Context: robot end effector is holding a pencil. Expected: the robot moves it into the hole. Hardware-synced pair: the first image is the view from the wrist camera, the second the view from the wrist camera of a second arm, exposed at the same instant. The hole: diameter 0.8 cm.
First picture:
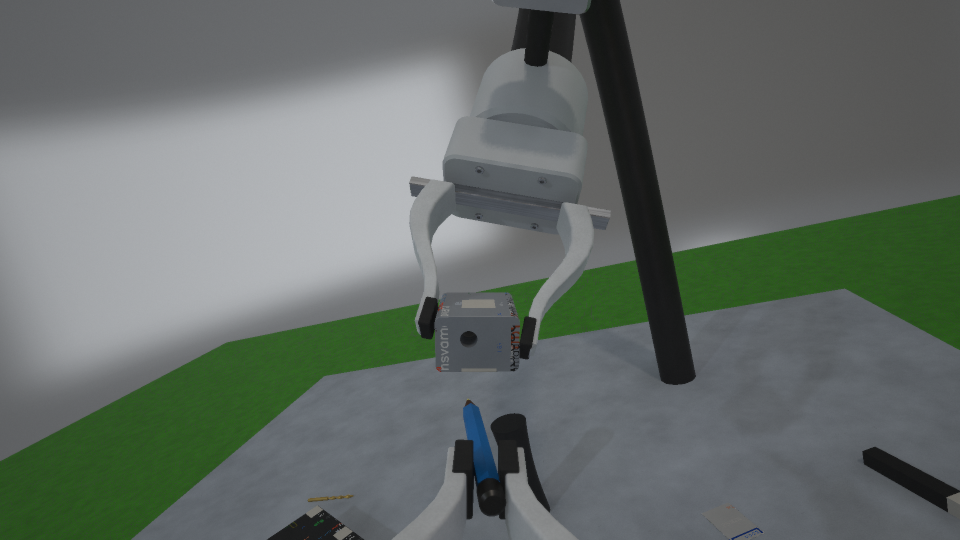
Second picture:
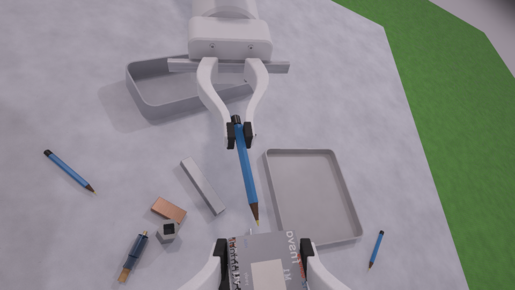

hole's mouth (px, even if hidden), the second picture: [266, 236]
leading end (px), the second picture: [258, 226]
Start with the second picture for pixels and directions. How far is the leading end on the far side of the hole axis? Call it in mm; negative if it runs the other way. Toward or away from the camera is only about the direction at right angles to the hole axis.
23.6
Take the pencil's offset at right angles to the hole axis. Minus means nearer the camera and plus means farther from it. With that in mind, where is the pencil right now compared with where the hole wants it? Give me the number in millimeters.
+23.6 mm
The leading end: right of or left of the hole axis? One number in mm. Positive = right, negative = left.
-4.1
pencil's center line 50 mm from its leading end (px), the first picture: [479, 447]
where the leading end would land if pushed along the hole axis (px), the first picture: [468, 388]
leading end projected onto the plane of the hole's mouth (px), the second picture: [261, 243]
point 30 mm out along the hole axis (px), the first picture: [468, 364]
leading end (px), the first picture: [467, 399]
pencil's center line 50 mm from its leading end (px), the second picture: [244, 158]
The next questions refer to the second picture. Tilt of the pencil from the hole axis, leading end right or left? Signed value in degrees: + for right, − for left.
4
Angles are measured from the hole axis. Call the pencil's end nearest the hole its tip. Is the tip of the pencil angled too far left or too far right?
Too far right
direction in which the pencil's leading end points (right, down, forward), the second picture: [0.22, 0.91, -0.35]
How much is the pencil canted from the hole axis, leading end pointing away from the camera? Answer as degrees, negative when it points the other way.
9
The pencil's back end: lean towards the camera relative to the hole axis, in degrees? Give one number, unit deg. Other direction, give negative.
9
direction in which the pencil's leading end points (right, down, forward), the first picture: [-0.10, -0.07, 0.99]
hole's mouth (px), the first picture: [468, 339]
